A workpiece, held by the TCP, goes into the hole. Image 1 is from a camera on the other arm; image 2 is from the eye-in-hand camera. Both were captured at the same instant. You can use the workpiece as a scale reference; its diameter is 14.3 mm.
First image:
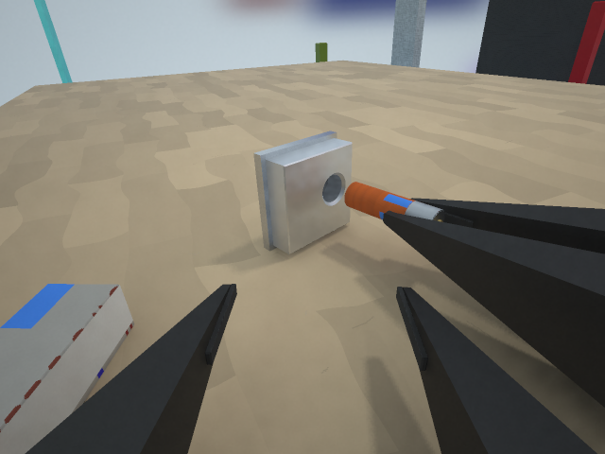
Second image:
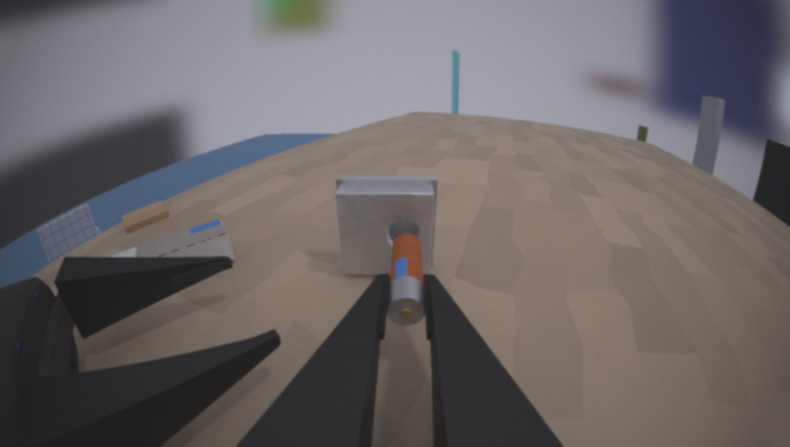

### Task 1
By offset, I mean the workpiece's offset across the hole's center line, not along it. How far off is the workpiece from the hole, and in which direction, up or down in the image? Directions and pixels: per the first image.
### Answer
0.9 mm up
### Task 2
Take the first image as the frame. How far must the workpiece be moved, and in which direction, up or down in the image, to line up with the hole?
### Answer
0.9 mm down
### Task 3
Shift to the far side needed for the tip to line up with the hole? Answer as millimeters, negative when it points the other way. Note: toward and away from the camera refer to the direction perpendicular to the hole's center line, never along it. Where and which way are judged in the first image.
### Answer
-1.5
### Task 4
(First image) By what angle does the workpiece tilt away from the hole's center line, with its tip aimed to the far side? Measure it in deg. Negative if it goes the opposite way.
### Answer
0
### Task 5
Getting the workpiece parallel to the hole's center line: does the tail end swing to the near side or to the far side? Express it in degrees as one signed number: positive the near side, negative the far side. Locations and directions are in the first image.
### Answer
0
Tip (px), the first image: x=352, y=194
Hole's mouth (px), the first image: x=334, y=189
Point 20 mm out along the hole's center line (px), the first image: x=362, y=199
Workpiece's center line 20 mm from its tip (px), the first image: x=382, y=205
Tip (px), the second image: x=407, y=245
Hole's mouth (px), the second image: x=403, y=234
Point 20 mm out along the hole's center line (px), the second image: x=403, y=253
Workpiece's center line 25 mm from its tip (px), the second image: x=406, y=273
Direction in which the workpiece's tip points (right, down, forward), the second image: [0.04, -0.43, 0.90]
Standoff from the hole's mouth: 11.8 mm
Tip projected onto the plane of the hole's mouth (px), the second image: x=407, y=234
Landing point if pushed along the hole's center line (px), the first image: x=336, y=188
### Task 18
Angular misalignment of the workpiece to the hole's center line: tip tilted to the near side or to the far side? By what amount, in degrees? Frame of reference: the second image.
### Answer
0 deg
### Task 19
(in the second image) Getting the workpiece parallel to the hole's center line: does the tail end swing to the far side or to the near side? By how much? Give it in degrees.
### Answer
0 deg
